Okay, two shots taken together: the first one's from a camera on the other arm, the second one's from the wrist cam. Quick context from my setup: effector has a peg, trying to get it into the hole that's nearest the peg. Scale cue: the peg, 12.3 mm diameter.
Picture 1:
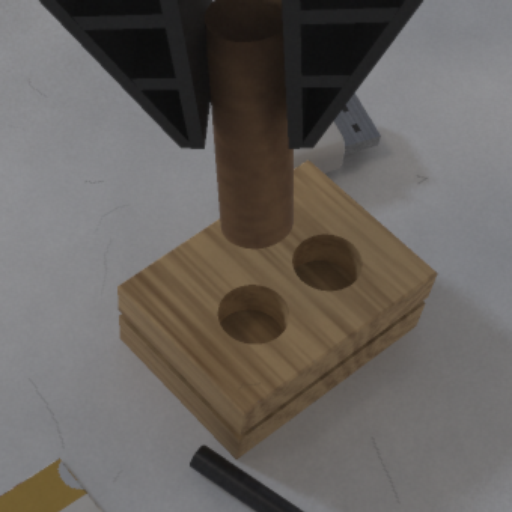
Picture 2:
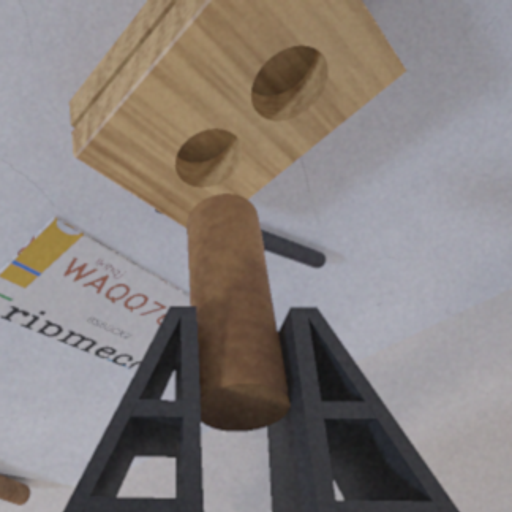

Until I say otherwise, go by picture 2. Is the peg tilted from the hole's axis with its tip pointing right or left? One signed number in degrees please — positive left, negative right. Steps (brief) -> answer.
Tip at (222, 224)
30 mm back along its center line: (237, 366)
If it were straight, that would be at (262, 375)
The difference has a component of 21.5 px left
At about 7.24 px/mm, that's 21.5 / 7.24 = 3.0 mm
Its rear end leans asin(3.0 / 30) = 6° that way, so its tip points right
So: -6
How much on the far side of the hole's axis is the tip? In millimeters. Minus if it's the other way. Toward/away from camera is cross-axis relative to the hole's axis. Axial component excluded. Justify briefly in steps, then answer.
Picture 2: tip at (222, 224), hole at (208, 159)
Picture 1: tip at (256, 222), hole at (253, 314)
Let g be the gap along the axis, d the offset away from picture 2's camera, and s the offset to the right in picture 2
s ≈ -0.6 mm
In picture 2 it looks 10.5 mm out along the axis: 0.65 g + 0.76 d = 10.5
In picture 1 it looks 14.9 mm out along the axis: 0.59 g - 0.76 d + 0.27 s = 14.9
Solving: g = 20.6 mm, d = -3.8 mm
So: -3.8
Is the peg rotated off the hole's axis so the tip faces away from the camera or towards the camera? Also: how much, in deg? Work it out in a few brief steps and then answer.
If it were straight, the peg would be seen about 47° from end-on
It's seen about 39° from end-on
Its rear end leans 47 - 39 = 8° towards the camera, so its tip points away from the camera
So: 8° away
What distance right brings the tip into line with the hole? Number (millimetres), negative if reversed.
0.6
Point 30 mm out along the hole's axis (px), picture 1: (271, 199)
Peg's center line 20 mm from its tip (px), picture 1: (253, 120)
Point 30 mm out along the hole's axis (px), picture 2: (240, 278)
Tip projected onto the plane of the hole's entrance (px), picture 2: (201, 145)
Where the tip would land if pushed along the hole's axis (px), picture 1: (246, 298)
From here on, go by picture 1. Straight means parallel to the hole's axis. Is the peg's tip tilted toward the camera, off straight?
Yes.
